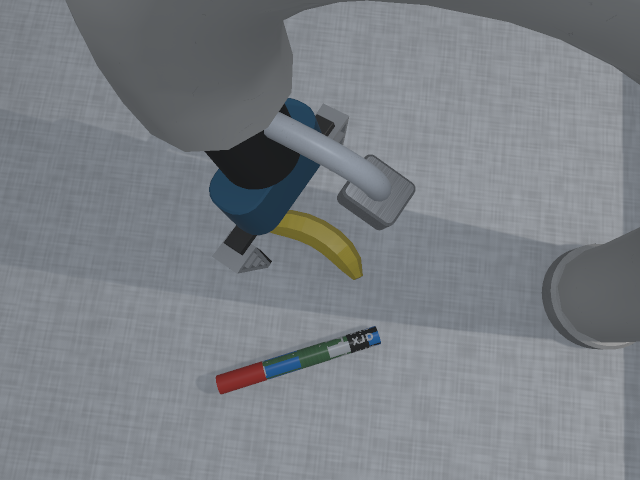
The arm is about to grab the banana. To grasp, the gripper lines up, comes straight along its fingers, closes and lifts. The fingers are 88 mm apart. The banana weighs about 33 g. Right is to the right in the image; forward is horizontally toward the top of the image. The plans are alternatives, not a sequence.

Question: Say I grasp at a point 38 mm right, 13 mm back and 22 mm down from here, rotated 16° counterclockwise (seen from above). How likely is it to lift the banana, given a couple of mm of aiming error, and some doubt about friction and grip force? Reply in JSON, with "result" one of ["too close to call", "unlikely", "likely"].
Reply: {"result": "unlikely"}

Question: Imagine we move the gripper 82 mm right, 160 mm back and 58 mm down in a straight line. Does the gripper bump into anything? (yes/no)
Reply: yes

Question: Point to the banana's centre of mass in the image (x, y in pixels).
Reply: (315, 237)
